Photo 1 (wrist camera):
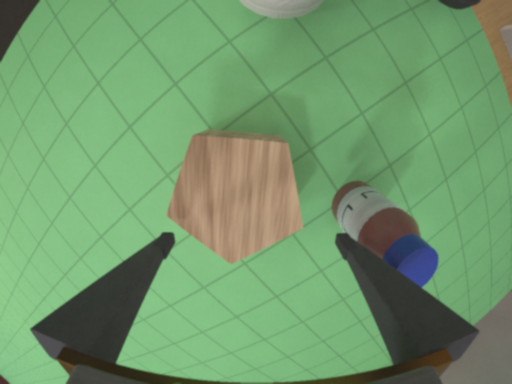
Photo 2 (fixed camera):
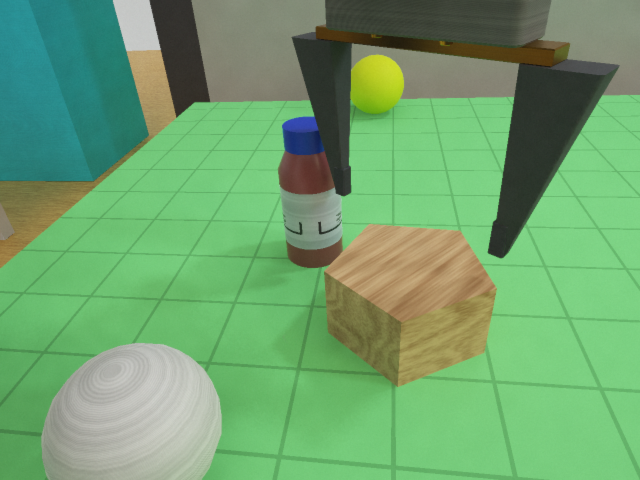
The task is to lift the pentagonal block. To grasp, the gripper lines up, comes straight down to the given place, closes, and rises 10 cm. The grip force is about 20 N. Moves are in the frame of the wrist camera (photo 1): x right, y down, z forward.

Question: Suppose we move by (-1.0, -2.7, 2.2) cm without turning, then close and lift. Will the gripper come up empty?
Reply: No

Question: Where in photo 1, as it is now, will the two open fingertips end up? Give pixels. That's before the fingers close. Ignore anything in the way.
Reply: (171, 190) and (310, 190)
